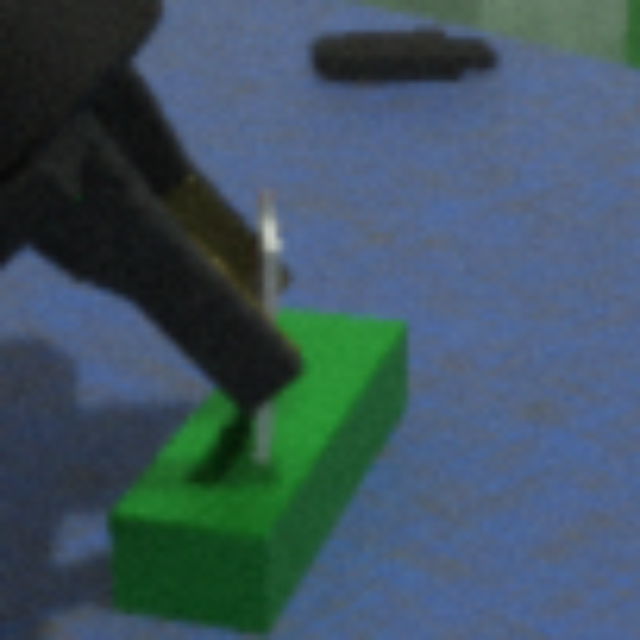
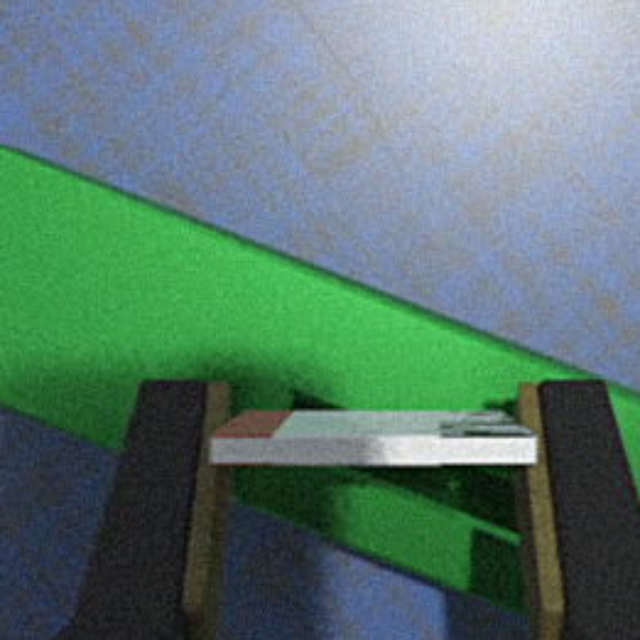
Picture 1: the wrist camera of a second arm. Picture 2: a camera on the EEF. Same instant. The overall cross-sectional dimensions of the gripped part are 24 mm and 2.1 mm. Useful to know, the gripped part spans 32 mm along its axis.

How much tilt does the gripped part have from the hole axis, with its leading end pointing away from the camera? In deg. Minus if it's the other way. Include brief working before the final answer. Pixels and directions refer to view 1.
If it were straight, the gripped part would be seen about 64° from end-on
It's seen about 64° from end-on
Its back end leans 64 - 64 = 0°
So: 0
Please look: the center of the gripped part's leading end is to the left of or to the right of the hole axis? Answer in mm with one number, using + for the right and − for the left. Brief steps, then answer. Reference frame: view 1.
Leading end at (259, 425), hole at (230, 440)
Gap along the axis ≈ 0.2 mm
Pushed straight in, it lands at (259, 427)
Its miss has a component of 29.5 px to the right
Scale that way ≈ 6.91 px/mm
Offset = 29.5 / 6.91 = 4.3 mm
So: 4.3
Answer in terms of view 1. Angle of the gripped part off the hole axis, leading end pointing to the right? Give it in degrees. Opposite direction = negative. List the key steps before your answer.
Leading end at (259, 425)
30 mm back along its center line: (267, 232)
If it were straight, that would be at (252, 232)
The difference has a component of 15.3 px to the right
At about 7.24 px/mm, that's 15.3 / 7.24 = 2.1 mm
Its back end leans asin(2.1 / 30) = 4° that way, so its leading end points to the left
So: -4
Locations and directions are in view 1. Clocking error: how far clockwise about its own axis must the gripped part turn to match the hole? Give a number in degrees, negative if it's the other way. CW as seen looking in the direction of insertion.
21
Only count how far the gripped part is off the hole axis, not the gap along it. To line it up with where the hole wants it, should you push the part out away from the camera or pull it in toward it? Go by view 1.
Pull in
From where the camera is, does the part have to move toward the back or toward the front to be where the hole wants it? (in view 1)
front
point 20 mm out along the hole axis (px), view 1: (224, 312)
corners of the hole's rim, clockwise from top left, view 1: (246, 401), (273, 404), (213, 483), (183, 480)
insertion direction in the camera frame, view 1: [0.06, 0.84, 0.54]
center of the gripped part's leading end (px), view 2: (372, 422)
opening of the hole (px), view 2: (416, 470)
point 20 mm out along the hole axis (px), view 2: (422, 511)
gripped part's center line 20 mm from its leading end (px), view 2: (372, 438)
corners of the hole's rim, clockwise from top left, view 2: (293, 396), (555, 500), (539, 544), (277, 440)
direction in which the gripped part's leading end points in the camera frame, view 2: [0.00, 0.20, 0.98]
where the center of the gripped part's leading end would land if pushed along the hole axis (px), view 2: (372, 422)
